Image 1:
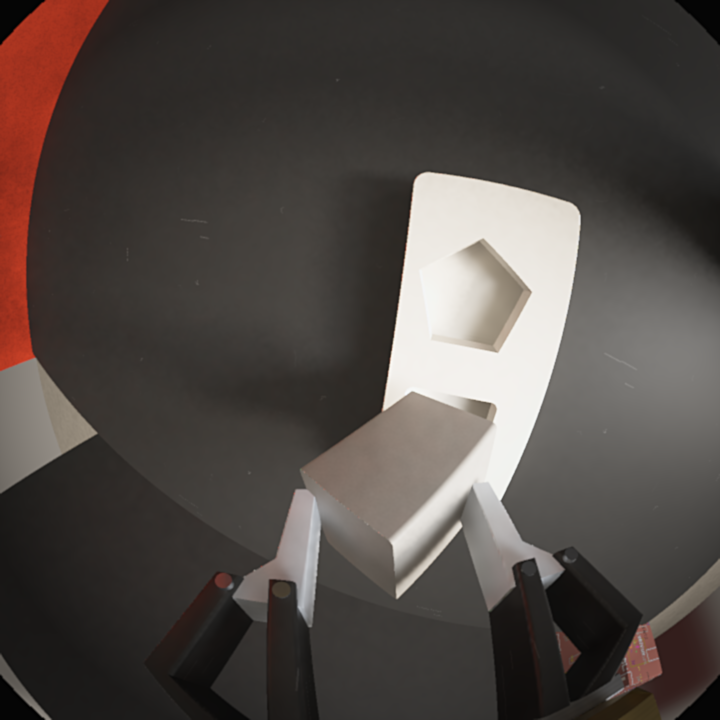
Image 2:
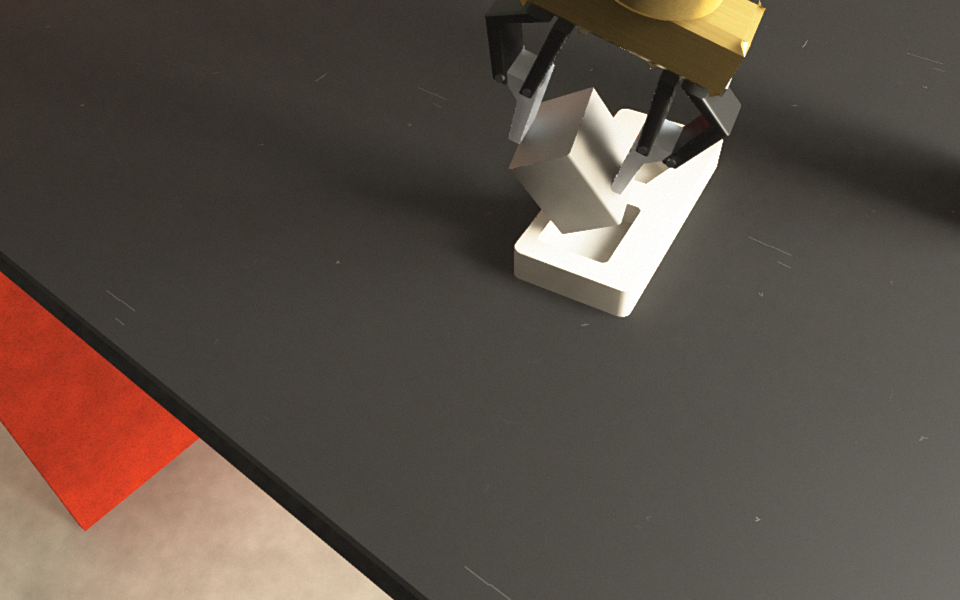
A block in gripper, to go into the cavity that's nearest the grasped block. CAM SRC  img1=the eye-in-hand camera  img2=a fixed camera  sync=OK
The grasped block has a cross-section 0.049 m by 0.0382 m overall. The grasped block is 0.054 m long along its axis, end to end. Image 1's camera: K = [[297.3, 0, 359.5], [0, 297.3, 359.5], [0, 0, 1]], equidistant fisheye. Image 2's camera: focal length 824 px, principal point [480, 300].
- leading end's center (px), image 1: [447, 452]
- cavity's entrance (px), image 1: [440, 445]
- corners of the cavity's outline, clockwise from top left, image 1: [406, 385], [499, 403], [466, 493], [387, 478]
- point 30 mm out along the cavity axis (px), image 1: [437, 486]
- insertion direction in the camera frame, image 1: [0.26, -0.28, 0.92]
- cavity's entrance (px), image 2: [590, 223]
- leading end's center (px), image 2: [600, 196]
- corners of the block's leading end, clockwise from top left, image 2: [582, 170], [640, 157], [620, 224], [560, 235]
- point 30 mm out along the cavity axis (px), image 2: [595, 181]
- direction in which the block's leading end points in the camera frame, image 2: [0.56, 0.58, 0.59]
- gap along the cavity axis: 15.6 mm
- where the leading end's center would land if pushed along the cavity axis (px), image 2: [598, 217]
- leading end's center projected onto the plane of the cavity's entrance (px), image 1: [447, 433]
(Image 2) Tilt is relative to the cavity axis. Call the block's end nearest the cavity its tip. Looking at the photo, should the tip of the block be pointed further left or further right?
It should be pointed further left.
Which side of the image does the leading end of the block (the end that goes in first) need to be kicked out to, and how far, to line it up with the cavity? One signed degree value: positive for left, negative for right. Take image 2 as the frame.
33°
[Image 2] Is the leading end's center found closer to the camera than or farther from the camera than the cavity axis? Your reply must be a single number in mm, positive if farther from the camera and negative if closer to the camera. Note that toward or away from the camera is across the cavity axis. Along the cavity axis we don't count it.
+6.0
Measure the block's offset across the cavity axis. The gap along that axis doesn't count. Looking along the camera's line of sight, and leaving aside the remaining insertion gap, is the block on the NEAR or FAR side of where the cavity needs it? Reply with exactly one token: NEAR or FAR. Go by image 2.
FAR
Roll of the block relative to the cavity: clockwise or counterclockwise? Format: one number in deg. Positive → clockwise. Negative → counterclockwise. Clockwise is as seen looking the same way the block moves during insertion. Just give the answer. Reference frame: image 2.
-7
